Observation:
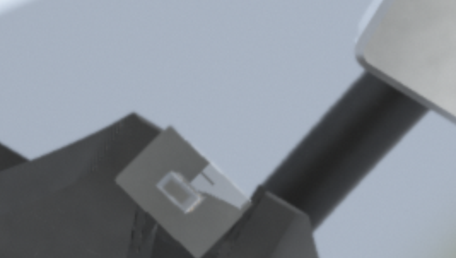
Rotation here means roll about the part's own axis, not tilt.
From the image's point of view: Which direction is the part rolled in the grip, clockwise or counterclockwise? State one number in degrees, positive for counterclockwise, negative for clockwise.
-13
